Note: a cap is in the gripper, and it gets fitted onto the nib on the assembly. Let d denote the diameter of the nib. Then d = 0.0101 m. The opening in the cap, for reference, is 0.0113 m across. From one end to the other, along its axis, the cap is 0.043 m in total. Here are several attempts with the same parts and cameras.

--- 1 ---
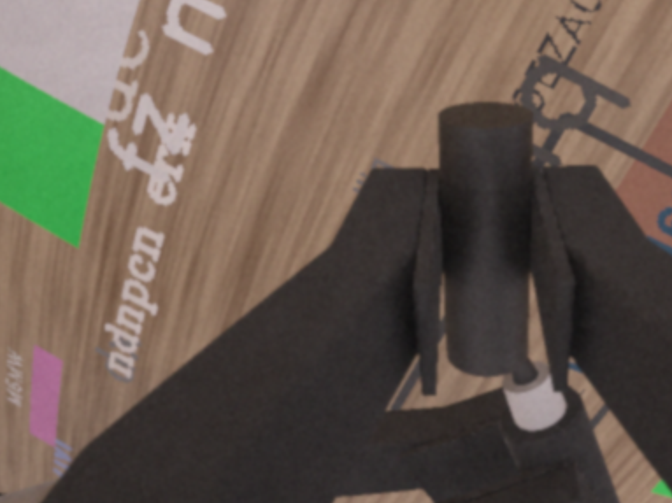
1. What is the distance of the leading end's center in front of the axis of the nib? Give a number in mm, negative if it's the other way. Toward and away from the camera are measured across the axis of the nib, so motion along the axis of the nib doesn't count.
0.7
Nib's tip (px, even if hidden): (515, 351)

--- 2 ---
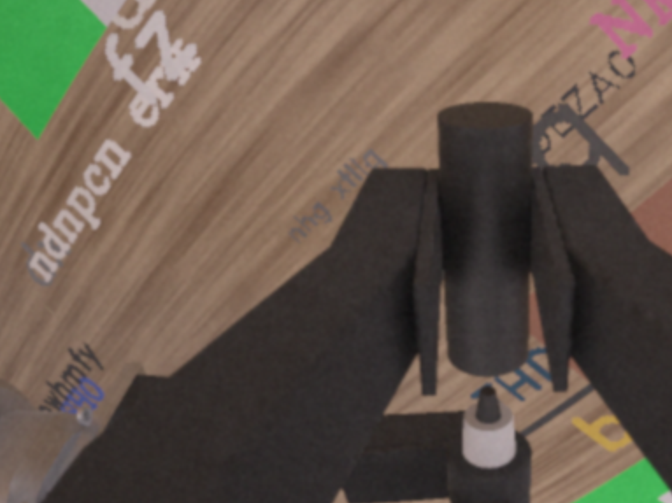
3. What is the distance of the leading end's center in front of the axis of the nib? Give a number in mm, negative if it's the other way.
0.2
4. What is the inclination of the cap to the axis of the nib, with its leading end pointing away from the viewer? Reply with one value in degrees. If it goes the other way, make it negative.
0
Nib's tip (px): (487, 390)
